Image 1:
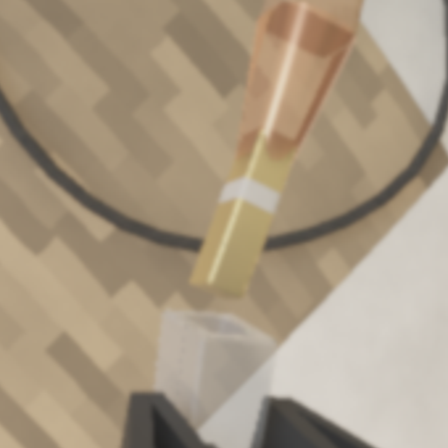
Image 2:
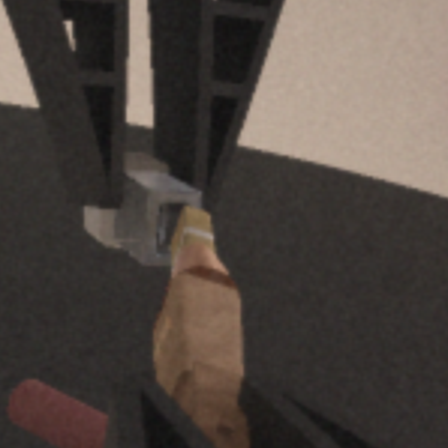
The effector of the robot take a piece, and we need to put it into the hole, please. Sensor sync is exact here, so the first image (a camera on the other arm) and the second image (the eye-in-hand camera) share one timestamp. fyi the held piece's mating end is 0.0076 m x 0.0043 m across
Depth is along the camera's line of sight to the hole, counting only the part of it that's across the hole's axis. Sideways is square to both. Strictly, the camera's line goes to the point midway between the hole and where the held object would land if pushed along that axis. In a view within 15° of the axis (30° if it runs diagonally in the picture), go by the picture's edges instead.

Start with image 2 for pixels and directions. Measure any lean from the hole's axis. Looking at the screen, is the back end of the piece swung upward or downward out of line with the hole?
downward
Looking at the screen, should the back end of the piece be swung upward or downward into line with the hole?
upward
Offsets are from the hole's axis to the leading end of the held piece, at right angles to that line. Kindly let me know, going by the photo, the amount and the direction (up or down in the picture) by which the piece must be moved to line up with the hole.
Down, 1.3 mm
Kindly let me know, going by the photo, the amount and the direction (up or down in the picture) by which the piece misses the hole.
Up, 1.3 mm
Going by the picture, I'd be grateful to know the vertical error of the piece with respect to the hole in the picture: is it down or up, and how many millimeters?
Up, 1.3 mm
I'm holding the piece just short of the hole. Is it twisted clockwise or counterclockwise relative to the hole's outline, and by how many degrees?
Clockwise, 9 degrees.
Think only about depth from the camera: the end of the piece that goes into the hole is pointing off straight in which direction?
Away from the camera
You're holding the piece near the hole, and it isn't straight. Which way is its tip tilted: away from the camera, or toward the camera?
away
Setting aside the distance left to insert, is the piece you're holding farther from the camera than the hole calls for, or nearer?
Farther
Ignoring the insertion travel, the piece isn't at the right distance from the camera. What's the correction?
Bring it closer to the camera.
